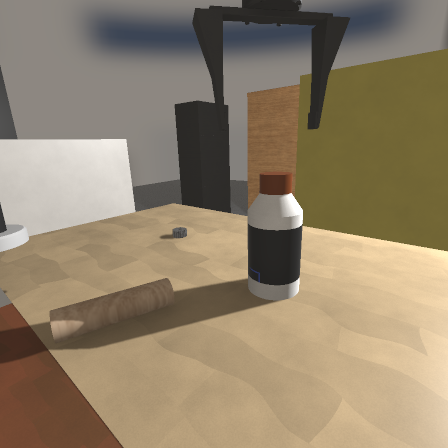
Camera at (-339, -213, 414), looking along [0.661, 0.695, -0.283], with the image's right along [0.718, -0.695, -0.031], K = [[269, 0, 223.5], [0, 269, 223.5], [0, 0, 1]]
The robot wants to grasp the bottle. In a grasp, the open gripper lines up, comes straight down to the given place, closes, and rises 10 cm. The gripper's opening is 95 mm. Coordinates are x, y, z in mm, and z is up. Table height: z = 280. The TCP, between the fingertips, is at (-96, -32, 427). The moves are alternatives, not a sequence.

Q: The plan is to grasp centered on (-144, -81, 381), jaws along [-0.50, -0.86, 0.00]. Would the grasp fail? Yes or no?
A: No

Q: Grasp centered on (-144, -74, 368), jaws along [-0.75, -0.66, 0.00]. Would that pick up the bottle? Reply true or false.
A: true

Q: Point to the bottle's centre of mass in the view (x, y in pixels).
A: (274, 241)

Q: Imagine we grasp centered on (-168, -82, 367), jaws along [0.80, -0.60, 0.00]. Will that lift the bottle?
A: No.

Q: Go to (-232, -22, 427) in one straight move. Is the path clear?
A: Yes

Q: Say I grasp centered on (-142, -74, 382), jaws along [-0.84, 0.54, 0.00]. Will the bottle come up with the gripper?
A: Yes.

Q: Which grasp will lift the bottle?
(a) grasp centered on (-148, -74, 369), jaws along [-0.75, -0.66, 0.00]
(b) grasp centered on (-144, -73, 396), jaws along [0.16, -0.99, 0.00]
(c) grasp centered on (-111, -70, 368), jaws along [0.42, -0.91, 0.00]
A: (a)

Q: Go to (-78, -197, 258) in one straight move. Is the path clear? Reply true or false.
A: false

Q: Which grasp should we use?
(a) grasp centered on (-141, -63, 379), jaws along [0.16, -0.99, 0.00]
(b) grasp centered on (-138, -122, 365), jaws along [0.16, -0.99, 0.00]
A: (a)

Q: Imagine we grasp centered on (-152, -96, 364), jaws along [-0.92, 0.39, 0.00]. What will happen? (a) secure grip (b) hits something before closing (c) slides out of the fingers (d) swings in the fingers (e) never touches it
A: c

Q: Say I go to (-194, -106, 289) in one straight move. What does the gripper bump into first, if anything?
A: Nothing

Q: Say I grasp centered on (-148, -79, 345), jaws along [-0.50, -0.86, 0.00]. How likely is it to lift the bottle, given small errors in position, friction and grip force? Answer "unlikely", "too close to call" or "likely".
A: likely

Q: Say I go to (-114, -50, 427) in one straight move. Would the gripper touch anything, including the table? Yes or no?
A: No
